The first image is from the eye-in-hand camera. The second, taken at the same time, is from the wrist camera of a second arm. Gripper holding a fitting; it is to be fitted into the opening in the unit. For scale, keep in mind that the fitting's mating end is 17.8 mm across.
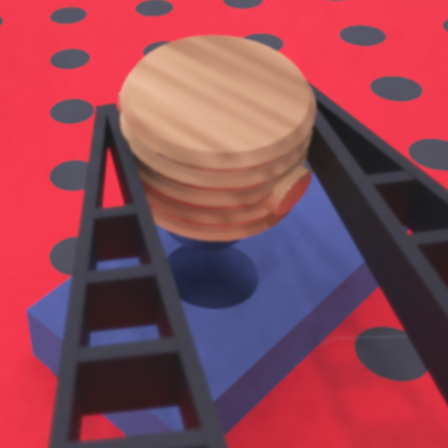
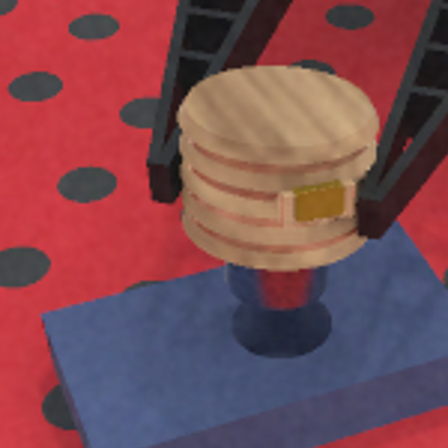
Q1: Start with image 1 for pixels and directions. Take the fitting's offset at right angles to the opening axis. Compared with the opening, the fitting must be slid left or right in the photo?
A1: Right
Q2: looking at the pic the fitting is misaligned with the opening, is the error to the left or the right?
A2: to the left
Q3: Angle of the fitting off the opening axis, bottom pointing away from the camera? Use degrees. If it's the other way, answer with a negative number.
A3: 9
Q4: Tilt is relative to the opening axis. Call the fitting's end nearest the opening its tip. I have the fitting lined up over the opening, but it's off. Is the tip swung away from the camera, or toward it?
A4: Away from the camera.
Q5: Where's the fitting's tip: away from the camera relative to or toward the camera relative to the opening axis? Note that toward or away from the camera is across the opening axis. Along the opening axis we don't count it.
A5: away
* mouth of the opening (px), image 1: [209, 273]
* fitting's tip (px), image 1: [204, 215]
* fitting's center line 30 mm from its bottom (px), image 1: [214, 102]
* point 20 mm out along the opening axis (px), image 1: [212, 197]
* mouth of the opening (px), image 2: [281, 323]
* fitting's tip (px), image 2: [277, 282]
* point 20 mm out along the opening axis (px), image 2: [278, 237]
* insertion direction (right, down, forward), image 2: [-0.04, 0.67, 0.74]
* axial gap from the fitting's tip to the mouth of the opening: 12.7 mm
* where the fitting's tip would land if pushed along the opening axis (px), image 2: [279, 335]
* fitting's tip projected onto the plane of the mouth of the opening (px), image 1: [203, 262]
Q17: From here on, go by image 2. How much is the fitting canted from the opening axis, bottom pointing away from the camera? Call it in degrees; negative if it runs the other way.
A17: -8
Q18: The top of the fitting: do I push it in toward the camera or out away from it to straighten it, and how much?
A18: In toward the camera, 8 degrees
